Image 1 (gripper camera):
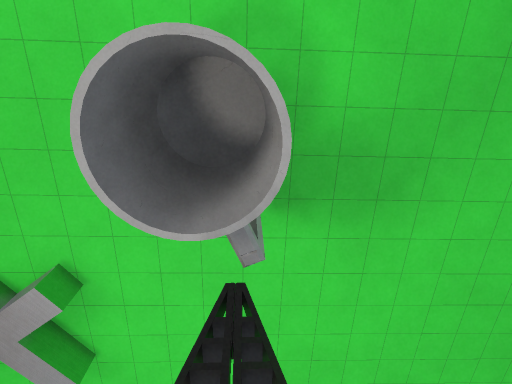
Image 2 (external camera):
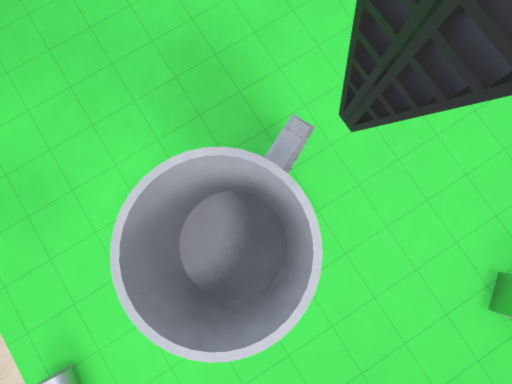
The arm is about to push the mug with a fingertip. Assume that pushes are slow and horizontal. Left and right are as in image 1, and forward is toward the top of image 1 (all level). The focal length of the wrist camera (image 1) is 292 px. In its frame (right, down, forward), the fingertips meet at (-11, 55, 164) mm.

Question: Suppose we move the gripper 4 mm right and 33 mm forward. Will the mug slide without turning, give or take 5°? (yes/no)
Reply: no

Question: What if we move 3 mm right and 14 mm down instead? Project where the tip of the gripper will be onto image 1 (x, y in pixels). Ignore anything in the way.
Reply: (241, 274)

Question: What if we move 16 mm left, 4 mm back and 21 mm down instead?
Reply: (212, 273)

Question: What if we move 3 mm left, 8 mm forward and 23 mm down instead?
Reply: (231, 255)

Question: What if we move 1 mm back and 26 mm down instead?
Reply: (237, 263)
